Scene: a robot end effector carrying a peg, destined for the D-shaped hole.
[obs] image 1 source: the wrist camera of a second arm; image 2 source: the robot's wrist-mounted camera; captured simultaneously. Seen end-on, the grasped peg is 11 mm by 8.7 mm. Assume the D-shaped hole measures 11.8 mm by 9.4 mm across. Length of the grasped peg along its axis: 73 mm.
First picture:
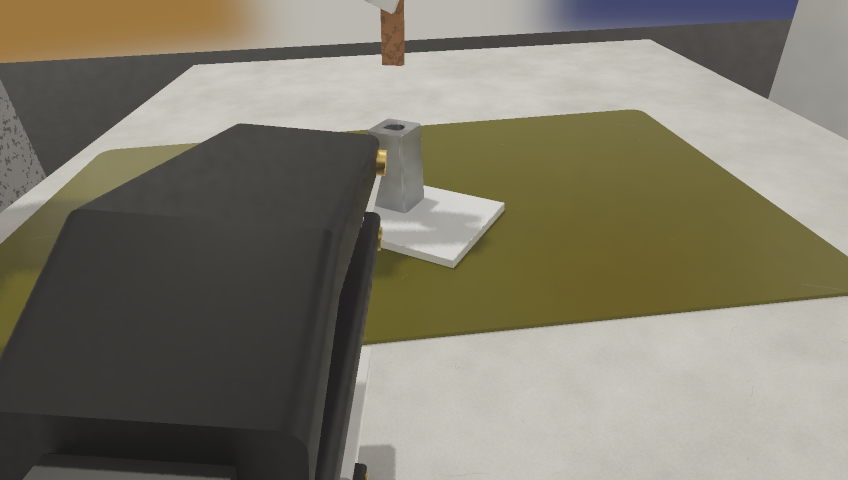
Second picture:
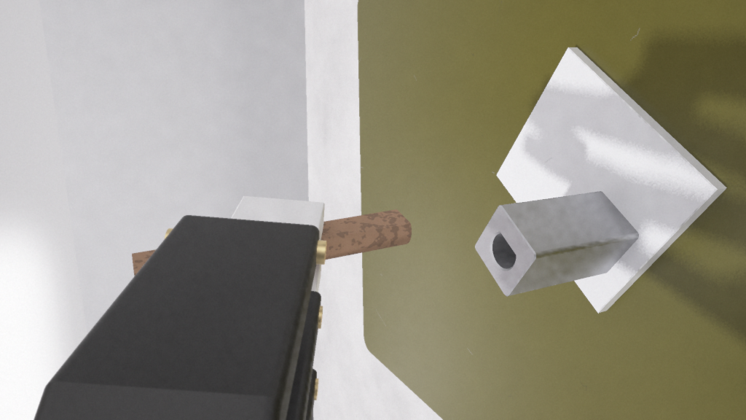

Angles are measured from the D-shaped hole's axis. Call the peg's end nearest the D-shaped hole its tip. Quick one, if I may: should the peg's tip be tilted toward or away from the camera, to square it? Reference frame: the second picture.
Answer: Away

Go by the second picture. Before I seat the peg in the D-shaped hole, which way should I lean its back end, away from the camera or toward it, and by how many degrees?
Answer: Toward the camera, by 4 degrees.

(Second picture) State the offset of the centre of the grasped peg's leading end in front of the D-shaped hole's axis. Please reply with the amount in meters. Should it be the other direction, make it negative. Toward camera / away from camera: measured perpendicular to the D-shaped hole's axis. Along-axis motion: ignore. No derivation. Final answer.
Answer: 0.0026

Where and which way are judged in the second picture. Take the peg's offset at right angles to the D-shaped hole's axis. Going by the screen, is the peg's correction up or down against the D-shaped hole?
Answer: The correction is down on the screen.

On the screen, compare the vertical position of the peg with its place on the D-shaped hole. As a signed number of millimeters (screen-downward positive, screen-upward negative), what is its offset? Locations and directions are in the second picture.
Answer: -12.8 mm

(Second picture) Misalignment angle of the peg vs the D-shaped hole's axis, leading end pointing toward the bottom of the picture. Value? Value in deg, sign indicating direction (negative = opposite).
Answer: -2

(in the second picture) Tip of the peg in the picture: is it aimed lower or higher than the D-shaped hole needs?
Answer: higher

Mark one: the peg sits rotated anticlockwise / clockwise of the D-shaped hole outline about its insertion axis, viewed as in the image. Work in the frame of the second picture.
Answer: anticlockwise

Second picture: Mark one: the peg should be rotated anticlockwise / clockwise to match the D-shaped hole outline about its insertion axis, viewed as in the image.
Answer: clockwise
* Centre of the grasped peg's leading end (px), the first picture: [393, 64]
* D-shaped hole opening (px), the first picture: [393, 126]
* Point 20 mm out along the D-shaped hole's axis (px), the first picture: [391, 90]
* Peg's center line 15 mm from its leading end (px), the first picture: [392, 31]
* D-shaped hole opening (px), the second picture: [502, 251]
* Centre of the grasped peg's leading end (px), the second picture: [402, 225]
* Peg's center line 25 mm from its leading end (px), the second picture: [322, 240]
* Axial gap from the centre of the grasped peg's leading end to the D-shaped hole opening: 0.0364 m
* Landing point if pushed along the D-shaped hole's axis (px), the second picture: [500, 211]
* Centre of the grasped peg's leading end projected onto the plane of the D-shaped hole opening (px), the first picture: [398, 135]

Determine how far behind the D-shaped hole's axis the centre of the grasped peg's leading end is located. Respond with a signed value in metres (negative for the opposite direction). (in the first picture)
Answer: -0.0129

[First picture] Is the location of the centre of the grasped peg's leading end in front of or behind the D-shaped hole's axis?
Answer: In front
